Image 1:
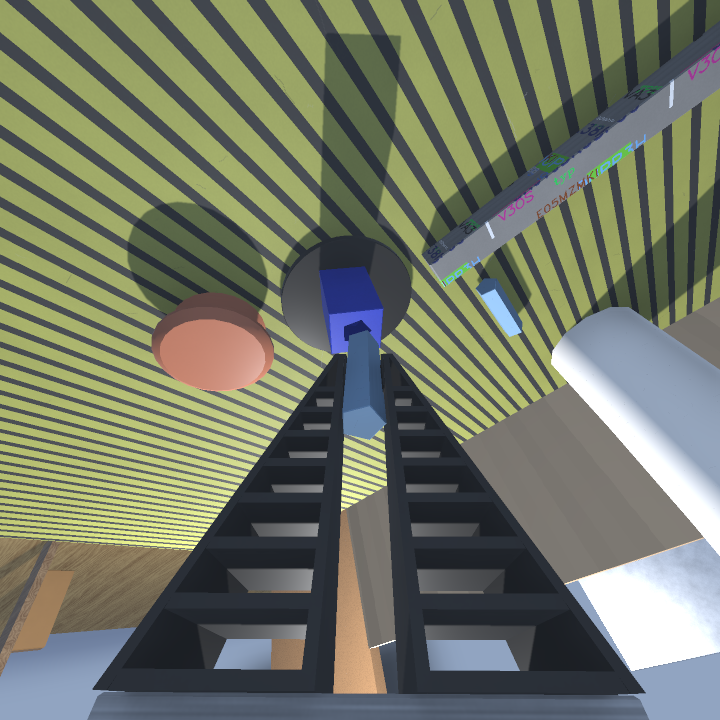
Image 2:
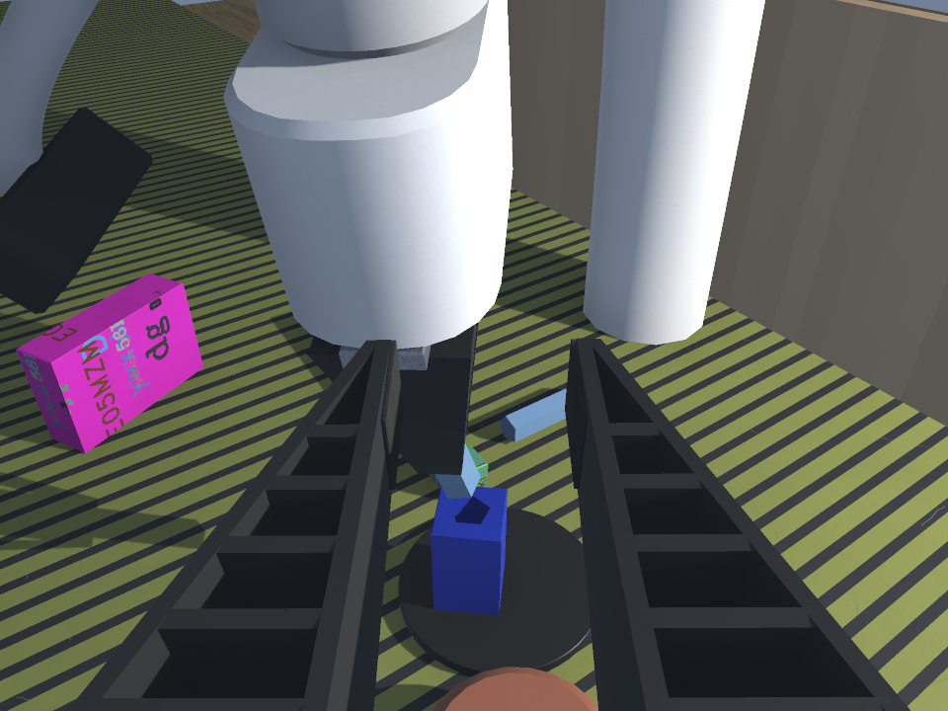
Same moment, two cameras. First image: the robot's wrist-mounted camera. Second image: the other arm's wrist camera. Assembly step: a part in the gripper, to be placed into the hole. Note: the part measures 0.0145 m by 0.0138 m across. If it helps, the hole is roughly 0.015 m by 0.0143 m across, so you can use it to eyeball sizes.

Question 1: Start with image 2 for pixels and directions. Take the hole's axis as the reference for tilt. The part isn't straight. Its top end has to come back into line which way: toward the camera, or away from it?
away
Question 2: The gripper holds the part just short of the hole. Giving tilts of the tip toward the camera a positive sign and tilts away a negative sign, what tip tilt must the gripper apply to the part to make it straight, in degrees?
+10.1°
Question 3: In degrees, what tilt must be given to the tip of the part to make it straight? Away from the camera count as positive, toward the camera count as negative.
-10.1°
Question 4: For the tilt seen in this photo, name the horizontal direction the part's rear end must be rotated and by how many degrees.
Right, 15.5°
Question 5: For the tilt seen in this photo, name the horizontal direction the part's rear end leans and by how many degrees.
Left, 15.5°
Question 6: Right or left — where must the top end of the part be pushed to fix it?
It must be pushed to the right.
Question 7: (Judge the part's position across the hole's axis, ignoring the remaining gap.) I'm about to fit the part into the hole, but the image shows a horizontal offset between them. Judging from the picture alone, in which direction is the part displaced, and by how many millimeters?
Left, 3 mm.
